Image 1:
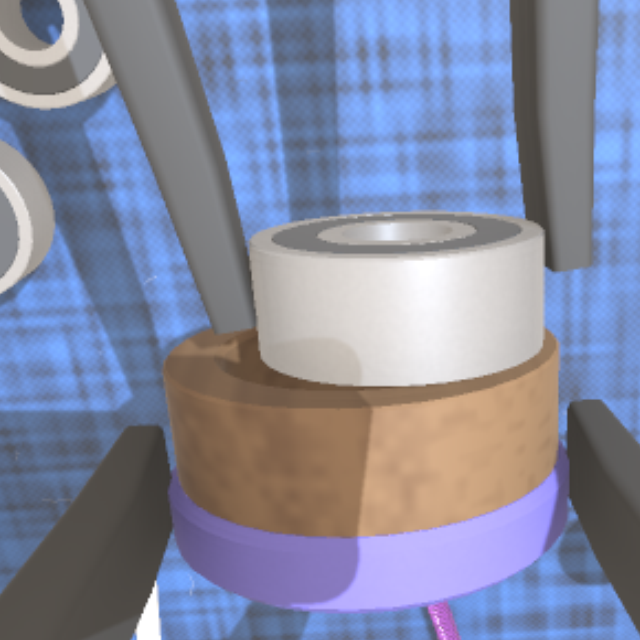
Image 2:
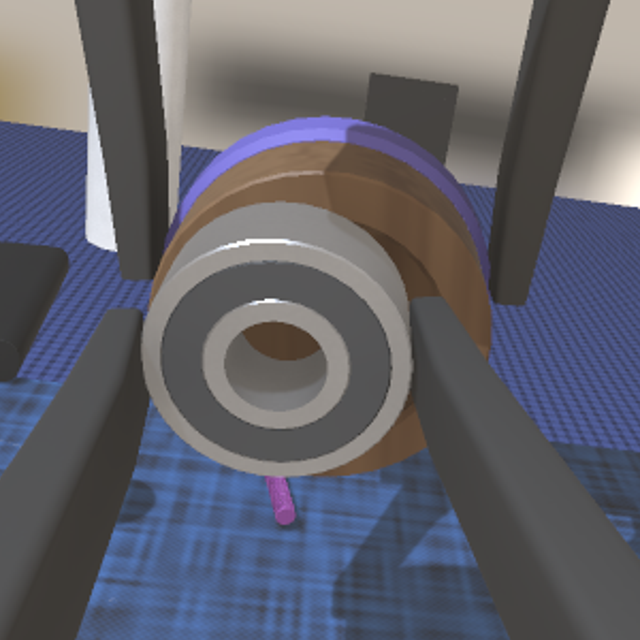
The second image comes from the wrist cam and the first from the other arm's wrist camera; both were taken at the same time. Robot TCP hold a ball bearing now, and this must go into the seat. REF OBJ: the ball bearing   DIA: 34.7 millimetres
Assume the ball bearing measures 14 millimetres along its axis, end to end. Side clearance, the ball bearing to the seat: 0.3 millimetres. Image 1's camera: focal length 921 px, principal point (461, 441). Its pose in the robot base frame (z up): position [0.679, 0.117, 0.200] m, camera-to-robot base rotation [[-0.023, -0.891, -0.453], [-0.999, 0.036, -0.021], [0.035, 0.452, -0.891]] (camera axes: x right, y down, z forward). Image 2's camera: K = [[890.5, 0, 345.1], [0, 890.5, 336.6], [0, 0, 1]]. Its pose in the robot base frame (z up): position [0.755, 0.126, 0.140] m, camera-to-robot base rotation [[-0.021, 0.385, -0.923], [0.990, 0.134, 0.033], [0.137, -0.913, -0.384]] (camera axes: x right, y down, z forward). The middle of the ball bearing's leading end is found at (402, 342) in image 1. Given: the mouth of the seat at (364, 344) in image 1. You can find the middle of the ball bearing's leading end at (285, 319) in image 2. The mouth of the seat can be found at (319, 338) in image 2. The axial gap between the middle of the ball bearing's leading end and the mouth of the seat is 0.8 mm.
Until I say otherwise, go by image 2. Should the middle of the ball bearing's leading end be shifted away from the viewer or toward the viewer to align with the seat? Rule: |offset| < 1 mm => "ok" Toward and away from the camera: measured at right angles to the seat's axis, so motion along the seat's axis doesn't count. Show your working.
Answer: Image 2: leading end at (285, 319), seat at (319, 338)
Image 1: leading end at (402, 342), seat at (364, 344)
Let g be the gap along the axis, d the offset away from image 2's camera, and s the offset to the right in image 2
s ≈ -5.1 mm
In image 2 it looks -2.0 mm out along the axis: 0.47 g + 0.88 d + 0.04 s = -2.0
In image 1 it looks 0.0 mm out along the axis: 0.96 g + 0.26 d + 0.03 s = 0.0
Solving: g = 0.8 mm, d = -2.5 mm
Final answer: away
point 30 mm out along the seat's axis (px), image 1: (347, 90)
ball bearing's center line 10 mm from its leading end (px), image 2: (278, 354)
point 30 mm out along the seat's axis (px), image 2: (303, 462)
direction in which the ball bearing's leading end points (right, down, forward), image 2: [0.03, -0.47, 0.88]
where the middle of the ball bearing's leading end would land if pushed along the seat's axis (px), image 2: (286, 317)
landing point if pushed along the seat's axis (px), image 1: (403, 348)

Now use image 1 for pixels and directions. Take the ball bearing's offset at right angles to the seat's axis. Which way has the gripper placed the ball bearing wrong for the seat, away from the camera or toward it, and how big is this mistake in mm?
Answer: Toward the camera, 3.0 mm.

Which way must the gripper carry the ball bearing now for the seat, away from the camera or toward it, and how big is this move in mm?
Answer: Away from the camera, 3.0 mm.
